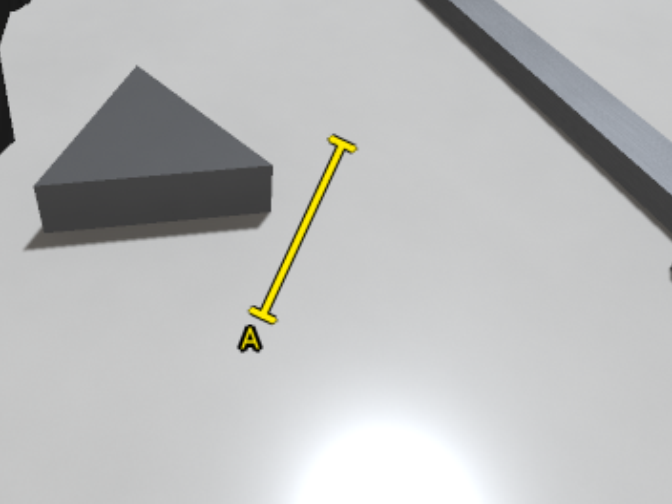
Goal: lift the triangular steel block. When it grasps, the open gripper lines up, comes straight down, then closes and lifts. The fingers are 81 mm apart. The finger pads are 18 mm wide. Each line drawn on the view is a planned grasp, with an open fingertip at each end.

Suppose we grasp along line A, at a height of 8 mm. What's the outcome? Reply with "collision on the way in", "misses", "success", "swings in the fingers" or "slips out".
misses
